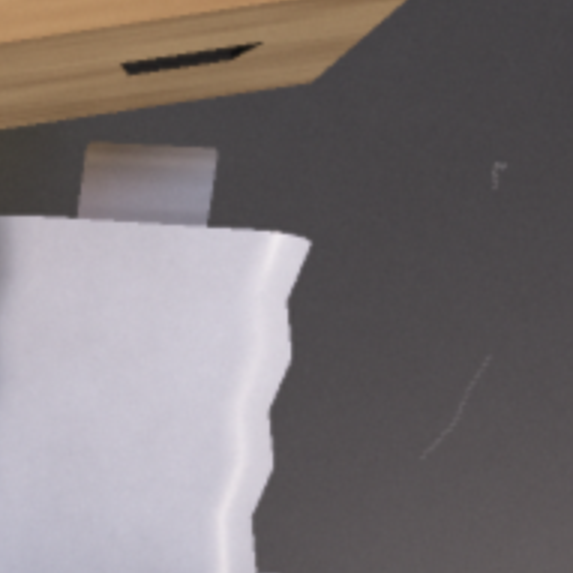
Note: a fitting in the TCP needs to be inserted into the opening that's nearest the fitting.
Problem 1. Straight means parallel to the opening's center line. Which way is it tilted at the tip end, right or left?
right
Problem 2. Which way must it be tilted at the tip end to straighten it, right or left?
left
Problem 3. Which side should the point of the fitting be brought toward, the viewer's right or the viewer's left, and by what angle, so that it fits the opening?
The viewer's left, 14.8°
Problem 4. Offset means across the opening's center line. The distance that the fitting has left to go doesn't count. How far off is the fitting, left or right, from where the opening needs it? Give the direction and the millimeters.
2.3 mm left
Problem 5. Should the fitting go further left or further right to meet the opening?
right
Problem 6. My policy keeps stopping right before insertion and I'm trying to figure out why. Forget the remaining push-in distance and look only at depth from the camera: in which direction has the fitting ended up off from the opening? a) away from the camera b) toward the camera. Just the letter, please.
a
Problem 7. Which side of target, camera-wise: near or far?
Far.
